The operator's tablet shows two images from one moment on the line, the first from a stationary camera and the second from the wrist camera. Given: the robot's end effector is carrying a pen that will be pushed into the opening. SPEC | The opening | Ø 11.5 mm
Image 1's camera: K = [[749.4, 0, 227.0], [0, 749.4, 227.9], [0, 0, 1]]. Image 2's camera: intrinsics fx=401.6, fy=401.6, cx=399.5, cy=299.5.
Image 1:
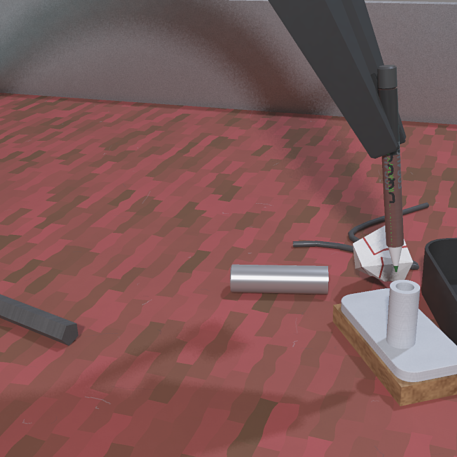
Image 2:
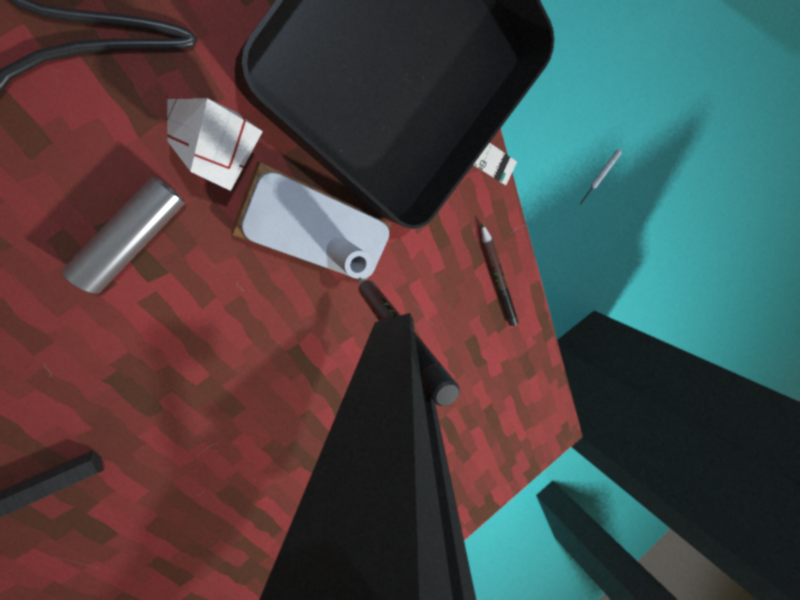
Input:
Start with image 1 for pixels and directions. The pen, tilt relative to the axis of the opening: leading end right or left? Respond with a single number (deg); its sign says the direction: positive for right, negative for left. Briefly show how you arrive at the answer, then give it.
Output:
Leading end at (396, 271)
50 mm back along its center line: (392, 195)
If it were straight, that would be at (401, 196)
The difference has a component of 9.0 px left
At about 1.72 px/mm, that's 9.0 / 1.72 = 5.2 mm
Its rear end leans asin(5.2 / 50) = 6° that way, so its leading end points right
Answer: 6
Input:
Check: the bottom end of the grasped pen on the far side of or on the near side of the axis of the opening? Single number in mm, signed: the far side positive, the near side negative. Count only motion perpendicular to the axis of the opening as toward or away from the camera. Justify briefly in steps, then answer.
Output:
Image 1: leading end at (396, 271), opening at (404, 286)
Image 2: leading end at (359, 278), opening at (358, 264)
Let g be the gap along the axis, d the offset away from image 1's camera, and s the offset to the right in image 1
s ≈ -6.0 mm
In image 1 it looks 8.7 mm out along the axis: 0.88 g + 0.47 d = 8.7
In image 2 it looks 5.7 mm out along the axis: 0.46 g - 0.86 d + 0.21 s = 5.7
Solving: g = 11.1 mm, d = -2.2 mm
Answer: -2.2
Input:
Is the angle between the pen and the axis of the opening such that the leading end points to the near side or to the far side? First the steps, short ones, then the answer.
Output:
If it were straight, the pen would be seen about 63° from end-on
It's seen about 67° from end-on
Its rear end leans 67 - 63 = 4° to the far side, so its leading end points to the near side
Answer: near side
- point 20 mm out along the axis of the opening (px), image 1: (407, 258)
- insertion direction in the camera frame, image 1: [0.03, 0.91, 0.41]
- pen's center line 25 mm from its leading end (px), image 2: (370, 292)
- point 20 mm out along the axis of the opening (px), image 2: (370, 273)
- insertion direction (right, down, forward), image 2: [-0.45, -0.35, 0.82]
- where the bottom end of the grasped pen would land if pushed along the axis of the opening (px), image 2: (353, 272)
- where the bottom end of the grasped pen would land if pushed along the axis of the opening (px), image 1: (395, 287)
